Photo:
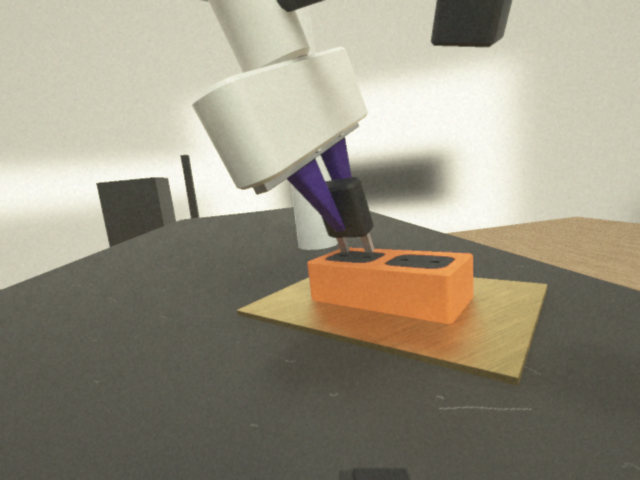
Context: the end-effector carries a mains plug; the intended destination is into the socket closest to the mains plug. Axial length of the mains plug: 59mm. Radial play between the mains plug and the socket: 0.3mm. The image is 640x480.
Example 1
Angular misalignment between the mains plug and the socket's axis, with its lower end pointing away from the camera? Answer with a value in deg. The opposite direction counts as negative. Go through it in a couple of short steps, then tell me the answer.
If it were straight, the mains plug would be seen about 77° from end-on
It's seen about 62° from end-on
Its top leans 77 - 62 = 15° nearer to the camera, so its lower end points further from the camera
Answer: +15
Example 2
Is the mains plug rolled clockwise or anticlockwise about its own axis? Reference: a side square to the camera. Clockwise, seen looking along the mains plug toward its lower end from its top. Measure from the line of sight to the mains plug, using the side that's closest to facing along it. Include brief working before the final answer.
Across its lower end, its midline runs from [342, 251] to [373, 251]
Square to the camera, that would run from [340, 256] to [374, 246]
So it's rolled about 33° clockwise
Answer: clockwise
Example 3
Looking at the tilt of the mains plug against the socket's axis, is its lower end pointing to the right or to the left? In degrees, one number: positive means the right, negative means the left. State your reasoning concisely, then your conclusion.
Lower end at [357, 251]
50 mm back along its center line: [338, 194]
If it were straight, that would be at [352, 188]
The difference has a component of 13.3 px to the left
At about 1.33 px/mm, that's 13.3 / 1.33 = 10.0 mm
Its top leans asin(10.0 / 50) = 12° that way, so its lower end points to the right
Answer: +12
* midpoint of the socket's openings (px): [354, 256]
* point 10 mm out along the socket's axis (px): [353, 244]
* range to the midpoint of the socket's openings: 27.7 cm
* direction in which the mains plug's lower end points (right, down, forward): [0.32, 0.85, 0.41]
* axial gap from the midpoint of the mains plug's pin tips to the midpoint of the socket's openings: 4.2 mm
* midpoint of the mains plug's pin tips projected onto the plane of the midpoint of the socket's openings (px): [357, 256]
